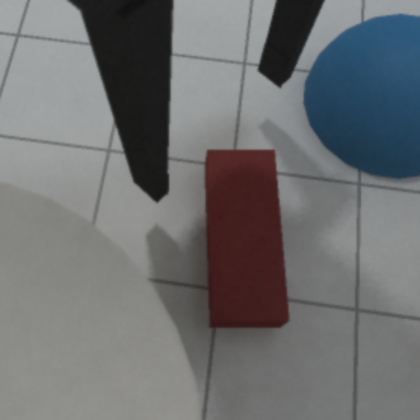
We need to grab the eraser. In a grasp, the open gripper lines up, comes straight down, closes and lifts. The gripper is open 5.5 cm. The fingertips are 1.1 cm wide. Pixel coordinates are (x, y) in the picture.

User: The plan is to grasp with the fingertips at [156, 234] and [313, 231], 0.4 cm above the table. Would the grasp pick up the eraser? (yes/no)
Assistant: yes
